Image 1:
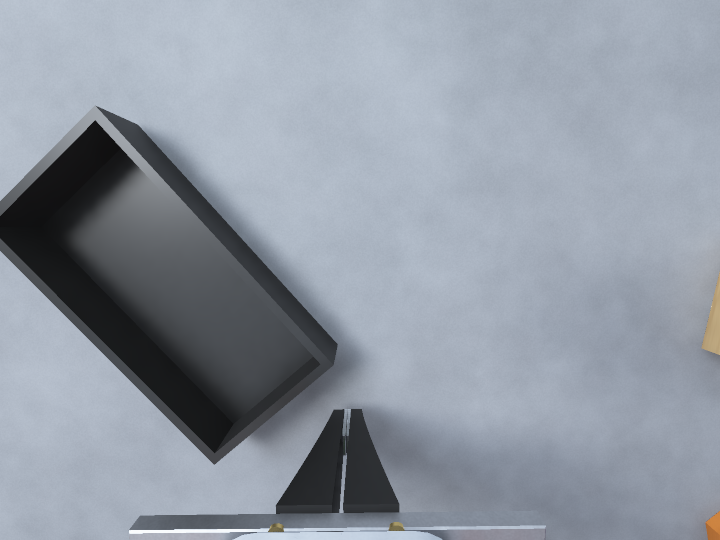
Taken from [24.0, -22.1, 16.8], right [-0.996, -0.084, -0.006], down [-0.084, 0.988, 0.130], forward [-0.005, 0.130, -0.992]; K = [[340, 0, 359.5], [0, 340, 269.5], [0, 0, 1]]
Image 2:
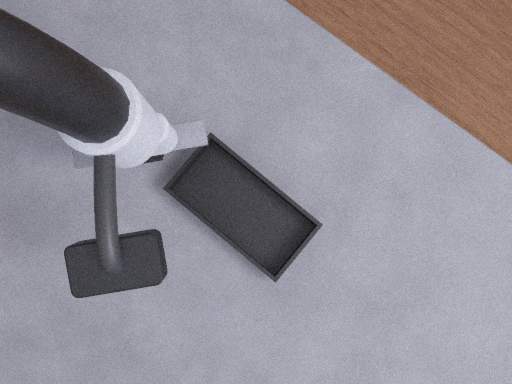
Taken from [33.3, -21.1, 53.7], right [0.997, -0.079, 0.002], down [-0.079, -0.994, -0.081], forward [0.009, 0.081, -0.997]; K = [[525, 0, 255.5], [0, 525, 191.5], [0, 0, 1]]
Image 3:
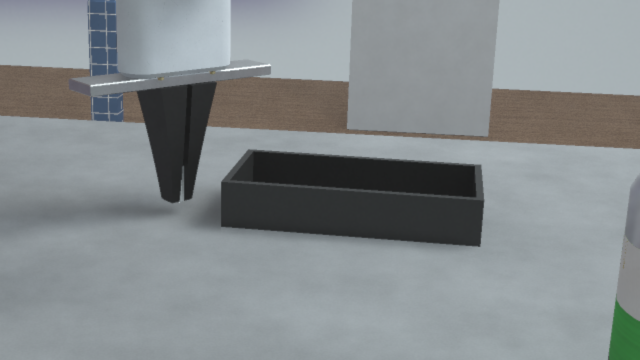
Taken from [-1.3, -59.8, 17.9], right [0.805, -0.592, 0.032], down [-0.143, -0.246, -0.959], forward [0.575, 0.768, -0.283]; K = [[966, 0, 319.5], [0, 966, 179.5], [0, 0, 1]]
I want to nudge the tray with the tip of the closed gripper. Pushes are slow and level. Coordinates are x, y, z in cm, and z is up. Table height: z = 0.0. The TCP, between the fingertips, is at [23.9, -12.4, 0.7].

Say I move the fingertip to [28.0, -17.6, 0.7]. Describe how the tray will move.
It slides, and turns counterclockwise by about 15° (seen from above).

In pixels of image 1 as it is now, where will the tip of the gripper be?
[270, 310]

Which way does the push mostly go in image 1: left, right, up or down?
up

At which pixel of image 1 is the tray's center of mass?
[180, 289]

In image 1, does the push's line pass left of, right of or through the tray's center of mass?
Right of it

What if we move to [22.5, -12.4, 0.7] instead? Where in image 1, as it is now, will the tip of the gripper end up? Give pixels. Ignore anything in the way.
[375, 420]
